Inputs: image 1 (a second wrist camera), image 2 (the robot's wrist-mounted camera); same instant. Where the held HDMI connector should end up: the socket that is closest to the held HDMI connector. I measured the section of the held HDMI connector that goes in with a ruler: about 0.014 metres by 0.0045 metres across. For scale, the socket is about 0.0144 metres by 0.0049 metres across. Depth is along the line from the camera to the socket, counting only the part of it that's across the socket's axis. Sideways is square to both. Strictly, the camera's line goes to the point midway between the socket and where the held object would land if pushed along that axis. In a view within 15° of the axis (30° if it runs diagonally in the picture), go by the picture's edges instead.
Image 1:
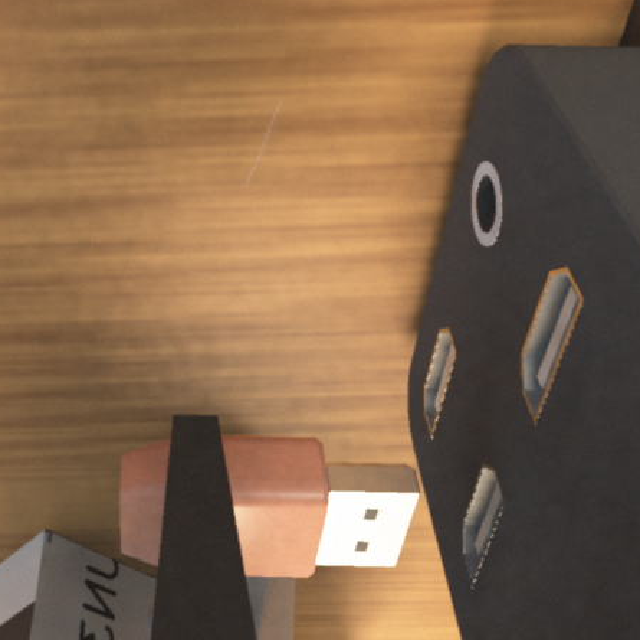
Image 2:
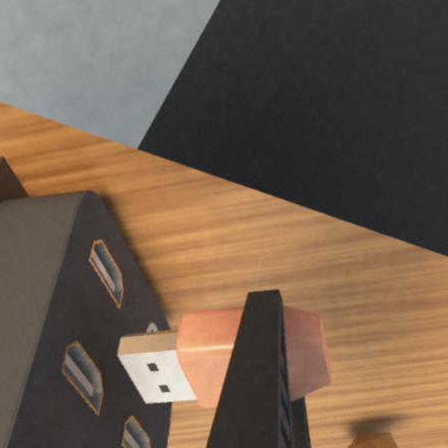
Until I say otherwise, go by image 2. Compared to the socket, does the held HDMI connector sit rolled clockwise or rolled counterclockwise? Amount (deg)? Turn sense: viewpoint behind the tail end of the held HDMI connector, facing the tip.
3° clockwise

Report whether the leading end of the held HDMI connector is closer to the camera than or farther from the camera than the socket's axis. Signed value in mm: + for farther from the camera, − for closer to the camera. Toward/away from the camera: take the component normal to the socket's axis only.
0

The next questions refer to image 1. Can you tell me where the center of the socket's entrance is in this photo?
(480, 519)

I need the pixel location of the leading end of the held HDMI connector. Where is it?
(404, 510)

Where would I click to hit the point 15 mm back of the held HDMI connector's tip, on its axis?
(258, 507)

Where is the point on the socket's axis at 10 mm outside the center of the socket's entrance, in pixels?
(382, 516)

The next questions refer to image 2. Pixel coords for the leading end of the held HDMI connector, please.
(133, 365)

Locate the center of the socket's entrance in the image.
(84, 375)

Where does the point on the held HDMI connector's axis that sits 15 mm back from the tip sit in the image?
(230, 357)

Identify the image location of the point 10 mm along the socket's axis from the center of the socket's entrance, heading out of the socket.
(148, 370)

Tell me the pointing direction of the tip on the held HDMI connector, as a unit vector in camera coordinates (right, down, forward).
[-0.98, 0.14, 0.12]

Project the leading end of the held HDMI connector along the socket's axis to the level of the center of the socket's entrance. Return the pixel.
(85, 369)

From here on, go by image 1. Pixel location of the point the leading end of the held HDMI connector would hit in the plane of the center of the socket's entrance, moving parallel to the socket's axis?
(477, 512)
